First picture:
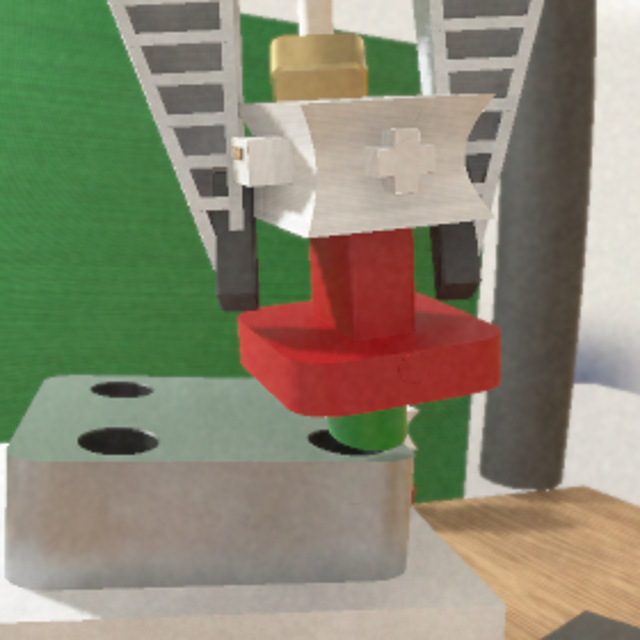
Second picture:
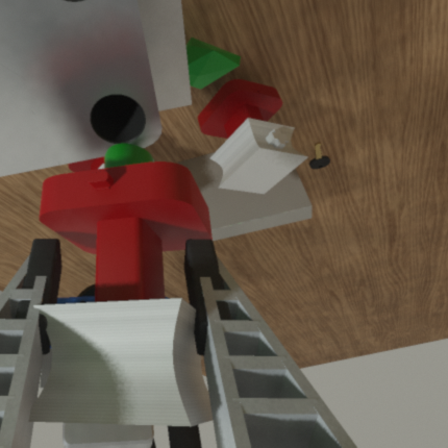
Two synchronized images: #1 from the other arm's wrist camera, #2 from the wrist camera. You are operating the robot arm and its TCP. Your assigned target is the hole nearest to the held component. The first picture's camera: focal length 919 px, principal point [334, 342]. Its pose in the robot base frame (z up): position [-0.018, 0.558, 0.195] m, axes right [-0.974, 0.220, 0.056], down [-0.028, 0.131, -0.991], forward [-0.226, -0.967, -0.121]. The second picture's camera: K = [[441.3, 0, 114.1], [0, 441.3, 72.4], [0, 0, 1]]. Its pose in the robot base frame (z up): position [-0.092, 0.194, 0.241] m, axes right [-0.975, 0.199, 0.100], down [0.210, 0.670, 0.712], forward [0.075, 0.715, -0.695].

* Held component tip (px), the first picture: [366, 431]
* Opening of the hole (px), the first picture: [346, 441]
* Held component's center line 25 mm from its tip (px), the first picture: [362, 334]
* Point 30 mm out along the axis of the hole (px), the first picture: [353, 330]
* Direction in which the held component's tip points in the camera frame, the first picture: [0.05, 0.96, 0.26]
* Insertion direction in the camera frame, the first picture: [-0.06, 0.99, 0.12]
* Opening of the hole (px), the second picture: [118, 120]
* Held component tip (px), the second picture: [130, 158]
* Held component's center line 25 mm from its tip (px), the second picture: [131, 223]
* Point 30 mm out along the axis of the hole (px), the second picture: [128, 193]
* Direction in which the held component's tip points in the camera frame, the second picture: [0.01, -0.81, 0.59]
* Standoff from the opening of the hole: 6.6 mm
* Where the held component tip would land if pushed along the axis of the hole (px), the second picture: [128, 144]
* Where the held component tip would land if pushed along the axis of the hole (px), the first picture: [365, 457]
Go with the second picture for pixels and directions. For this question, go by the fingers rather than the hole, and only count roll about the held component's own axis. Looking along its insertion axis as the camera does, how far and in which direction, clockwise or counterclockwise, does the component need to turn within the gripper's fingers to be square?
It needs to turn 18° clockwise in the fingers.
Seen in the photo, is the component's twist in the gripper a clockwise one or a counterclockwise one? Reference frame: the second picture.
It's a counterclockwise twist.
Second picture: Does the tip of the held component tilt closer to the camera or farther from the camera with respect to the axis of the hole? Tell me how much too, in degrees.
8° closer
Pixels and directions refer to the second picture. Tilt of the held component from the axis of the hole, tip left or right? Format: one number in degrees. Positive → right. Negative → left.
7
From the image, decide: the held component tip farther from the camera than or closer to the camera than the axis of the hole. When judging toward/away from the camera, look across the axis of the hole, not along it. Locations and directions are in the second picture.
Farther
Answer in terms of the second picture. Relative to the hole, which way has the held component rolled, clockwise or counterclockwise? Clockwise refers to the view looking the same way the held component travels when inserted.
Counterclockwise
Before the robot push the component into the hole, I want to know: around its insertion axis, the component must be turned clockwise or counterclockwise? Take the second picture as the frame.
Clockwise
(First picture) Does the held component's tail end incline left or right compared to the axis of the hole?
Left
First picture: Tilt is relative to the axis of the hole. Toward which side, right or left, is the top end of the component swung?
left
